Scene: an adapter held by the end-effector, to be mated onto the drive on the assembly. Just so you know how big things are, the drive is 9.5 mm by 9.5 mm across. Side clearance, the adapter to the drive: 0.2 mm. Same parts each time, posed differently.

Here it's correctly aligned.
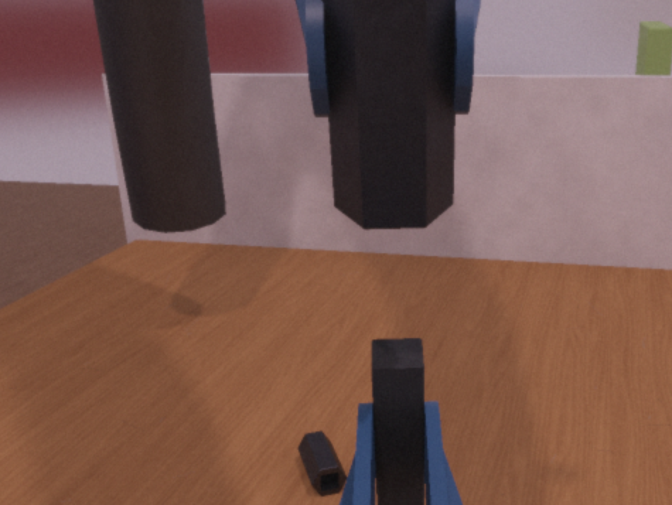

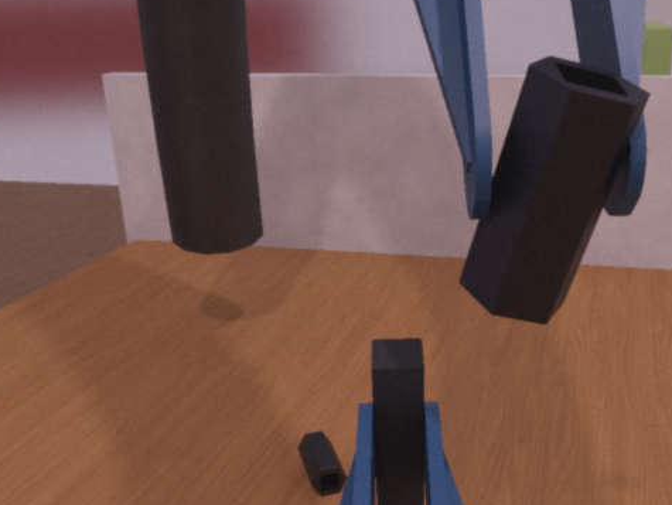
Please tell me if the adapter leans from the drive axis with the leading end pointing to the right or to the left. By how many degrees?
left, 14 degrees
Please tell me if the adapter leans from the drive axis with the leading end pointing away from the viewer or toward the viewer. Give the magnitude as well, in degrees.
away, 1 degree
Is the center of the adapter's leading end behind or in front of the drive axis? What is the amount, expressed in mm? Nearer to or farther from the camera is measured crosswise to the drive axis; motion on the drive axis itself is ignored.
behind, 2.6 mm
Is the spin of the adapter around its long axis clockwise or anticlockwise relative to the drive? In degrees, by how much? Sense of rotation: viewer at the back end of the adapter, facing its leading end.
0 degrees
